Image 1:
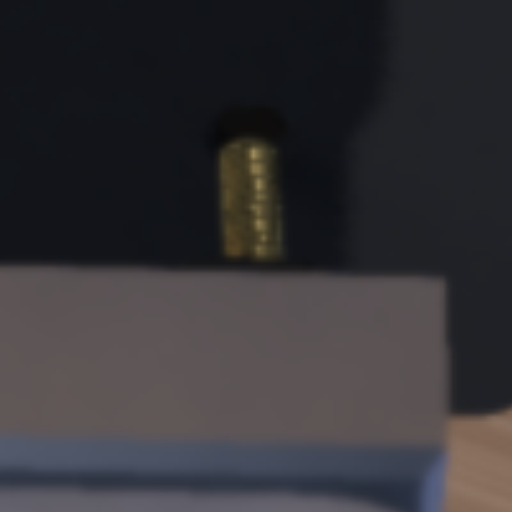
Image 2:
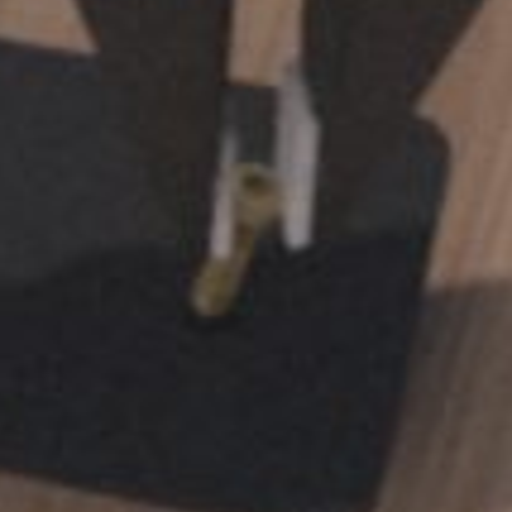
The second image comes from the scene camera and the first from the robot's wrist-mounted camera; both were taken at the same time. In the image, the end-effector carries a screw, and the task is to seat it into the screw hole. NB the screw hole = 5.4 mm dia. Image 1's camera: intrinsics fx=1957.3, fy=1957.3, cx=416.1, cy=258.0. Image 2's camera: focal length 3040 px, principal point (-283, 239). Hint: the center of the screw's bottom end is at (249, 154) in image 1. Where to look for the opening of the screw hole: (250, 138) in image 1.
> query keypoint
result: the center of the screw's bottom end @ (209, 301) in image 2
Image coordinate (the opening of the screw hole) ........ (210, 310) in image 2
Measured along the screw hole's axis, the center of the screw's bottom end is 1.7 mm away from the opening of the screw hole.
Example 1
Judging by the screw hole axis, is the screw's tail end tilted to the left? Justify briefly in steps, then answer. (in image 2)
Tip at (209, 301)
10 mm back along its center line: (234, 238)
If it were straight, that would be at (212, 248)
The difference has a component of 21.3 px to the right
At about 9.94 px/mm, that's 21.3 / 9.94 = 2.1 mm
Its tail end leans asin(2.1 / 10) = 12° that way, so its tip points to the left
Final answer: no

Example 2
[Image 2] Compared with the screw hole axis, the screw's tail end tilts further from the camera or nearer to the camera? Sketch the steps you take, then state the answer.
Tip at (209, 301)
10 mm back along its center line: (234, 238)
If it were straight, that would be at (212, 248)
The difference has a component of 13.1 px further from the camera
At about 8.15 px/mm, that's 13.1 / 8.15 = 1.6 mm
Its tail end leans asin(1.6 / 10) = 9° that way, so its tip points nearer to the camera
Final answer: further

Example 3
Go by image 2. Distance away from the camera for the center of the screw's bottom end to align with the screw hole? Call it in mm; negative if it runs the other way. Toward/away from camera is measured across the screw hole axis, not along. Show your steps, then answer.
Image 2: tip at (209, 301), screw hole at (210, 310)
Image 1: tip at (249, 154), screw hole at (250, 138)
Let g be the gap along the axis, d the offset away from image 2's camera, and s the offset to the right in image 2
s ≈ -0.1 mm
In image 2 it looks 0.9 mm out along the axis: 0.54 g + 0.84 d = 0.9
In image 1 it looks 0.0 mm across the axis (right is positive): 0.99 d - 0.13 s = 0.0
Solving: g = 1.7 mm, d = 0.0 mm
Final answer: 0.0
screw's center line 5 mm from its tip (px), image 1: (251, 216)
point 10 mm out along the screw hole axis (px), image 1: (239, 240)
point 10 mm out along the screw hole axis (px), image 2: (212, 257)
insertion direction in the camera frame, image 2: [0.10, 0.56, 0.82]
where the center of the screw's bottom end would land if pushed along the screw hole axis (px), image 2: (209, 310)
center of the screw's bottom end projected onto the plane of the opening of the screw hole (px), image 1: (250, 137)

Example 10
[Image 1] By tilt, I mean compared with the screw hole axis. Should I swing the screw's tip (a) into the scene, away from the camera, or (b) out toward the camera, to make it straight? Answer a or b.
a

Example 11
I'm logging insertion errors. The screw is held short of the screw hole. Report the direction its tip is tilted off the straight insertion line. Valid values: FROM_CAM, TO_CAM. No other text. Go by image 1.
TO_CAM
